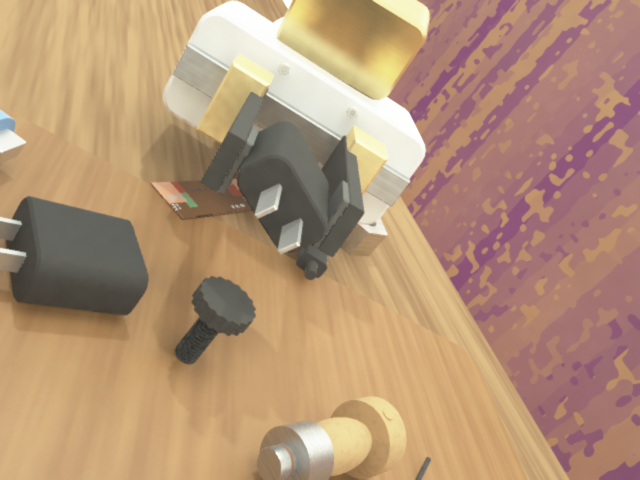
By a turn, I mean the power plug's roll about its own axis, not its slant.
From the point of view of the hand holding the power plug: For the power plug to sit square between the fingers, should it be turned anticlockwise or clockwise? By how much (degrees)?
30 degrees clockwise

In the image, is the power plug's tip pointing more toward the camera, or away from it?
toward
